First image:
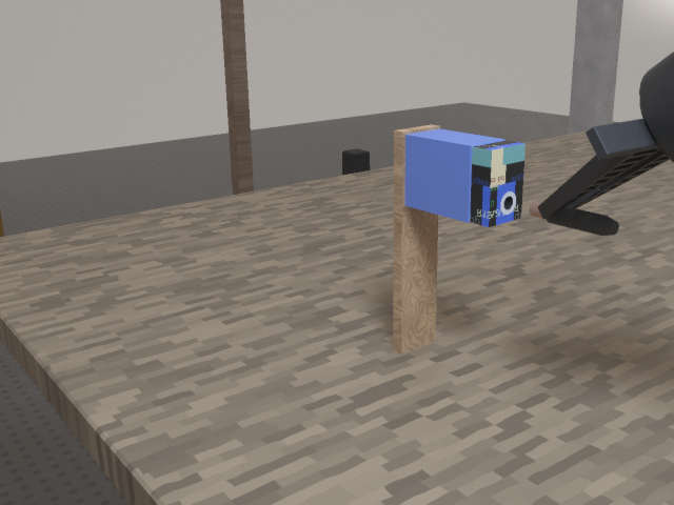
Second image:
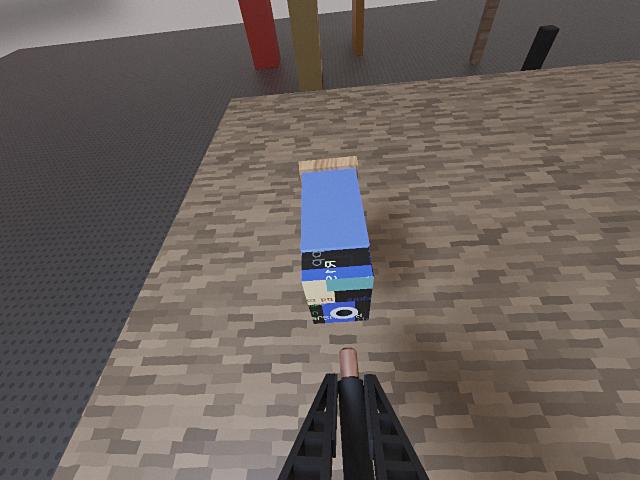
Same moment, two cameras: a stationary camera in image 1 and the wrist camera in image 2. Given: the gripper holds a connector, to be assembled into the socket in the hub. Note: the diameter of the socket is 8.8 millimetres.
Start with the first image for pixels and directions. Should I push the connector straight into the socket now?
Yes. It's lined up and straight, so guide it straight in.
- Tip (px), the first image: [532, 208]
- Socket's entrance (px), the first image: [508, 203]
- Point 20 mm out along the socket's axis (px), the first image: [534, 209]
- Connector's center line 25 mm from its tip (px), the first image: [567, 217]
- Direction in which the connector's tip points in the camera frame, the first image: [-0.62, -0.23, 0.75]
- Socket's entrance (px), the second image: [344, 312]
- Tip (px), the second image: [347, 349]
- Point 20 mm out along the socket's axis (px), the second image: [347, 352]
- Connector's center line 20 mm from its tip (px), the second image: [351, 396]
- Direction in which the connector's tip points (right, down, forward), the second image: [-0.03, -0.78, 0.63]
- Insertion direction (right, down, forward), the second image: [-0.03, -0.78, 0.63]
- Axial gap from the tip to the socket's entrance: 18.5 mm
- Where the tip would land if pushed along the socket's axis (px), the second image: [344, 312]
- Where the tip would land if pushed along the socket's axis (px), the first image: [508, 203]
